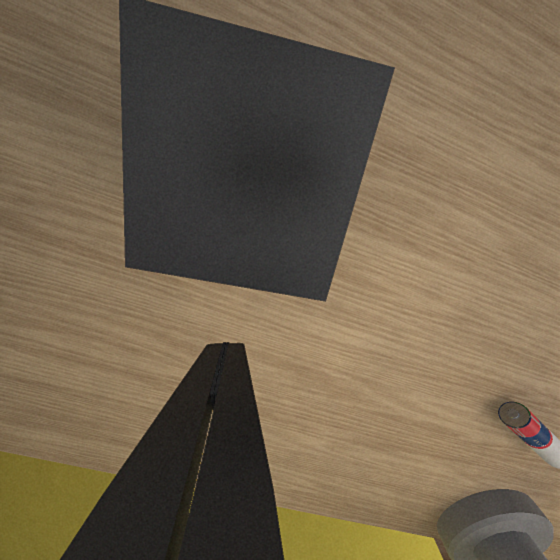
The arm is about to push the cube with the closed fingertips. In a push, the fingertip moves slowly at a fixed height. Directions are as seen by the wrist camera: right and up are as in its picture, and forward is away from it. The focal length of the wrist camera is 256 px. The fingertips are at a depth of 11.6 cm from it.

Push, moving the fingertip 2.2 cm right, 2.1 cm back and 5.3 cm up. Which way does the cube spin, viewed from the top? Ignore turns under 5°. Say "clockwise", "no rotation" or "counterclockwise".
counterclockwise

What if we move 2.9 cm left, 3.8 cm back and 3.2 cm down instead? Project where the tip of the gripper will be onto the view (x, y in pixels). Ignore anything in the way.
(107, 487)

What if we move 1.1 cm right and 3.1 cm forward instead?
(258, 334)
